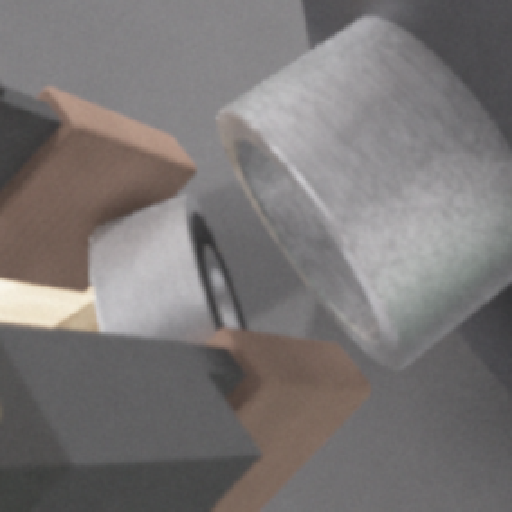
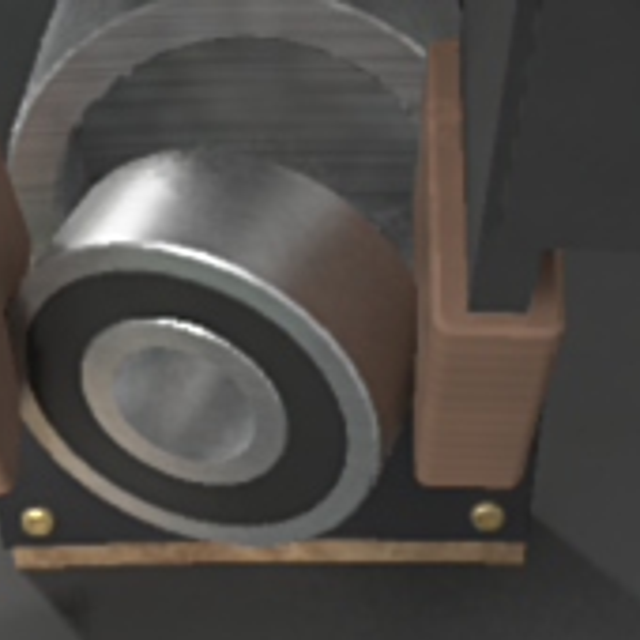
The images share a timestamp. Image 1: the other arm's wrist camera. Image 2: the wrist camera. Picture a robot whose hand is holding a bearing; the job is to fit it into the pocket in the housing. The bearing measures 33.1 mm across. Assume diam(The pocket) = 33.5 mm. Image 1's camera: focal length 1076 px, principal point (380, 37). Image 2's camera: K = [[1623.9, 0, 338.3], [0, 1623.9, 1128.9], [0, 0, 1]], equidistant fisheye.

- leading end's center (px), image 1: (226, 308)
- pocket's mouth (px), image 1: (304, 241)
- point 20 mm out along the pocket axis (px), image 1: (183, 328)
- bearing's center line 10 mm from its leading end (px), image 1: (156, 333)
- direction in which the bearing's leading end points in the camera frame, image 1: [0.94, -0.33, 0.08]
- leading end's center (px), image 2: (243, 308)
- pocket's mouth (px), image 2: (247, 202)
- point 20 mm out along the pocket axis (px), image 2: (237, 326)
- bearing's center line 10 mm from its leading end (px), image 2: (197, 381)
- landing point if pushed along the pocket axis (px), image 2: (250, 226)
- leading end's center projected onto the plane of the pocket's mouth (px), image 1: (307, 249)
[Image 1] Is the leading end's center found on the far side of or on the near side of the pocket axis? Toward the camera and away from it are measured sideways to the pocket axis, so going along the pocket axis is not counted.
far side
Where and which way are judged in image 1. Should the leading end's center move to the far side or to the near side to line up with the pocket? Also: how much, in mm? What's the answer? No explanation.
2.3 mm to the near side
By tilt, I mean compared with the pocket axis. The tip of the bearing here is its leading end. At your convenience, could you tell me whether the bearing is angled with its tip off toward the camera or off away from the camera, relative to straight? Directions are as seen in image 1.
Toward
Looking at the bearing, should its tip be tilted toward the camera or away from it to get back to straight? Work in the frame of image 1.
away
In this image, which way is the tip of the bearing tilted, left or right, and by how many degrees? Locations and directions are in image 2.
Right, 19 degrees
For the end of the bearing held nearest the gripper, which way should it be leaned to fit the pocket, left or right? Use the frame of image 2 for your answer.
right
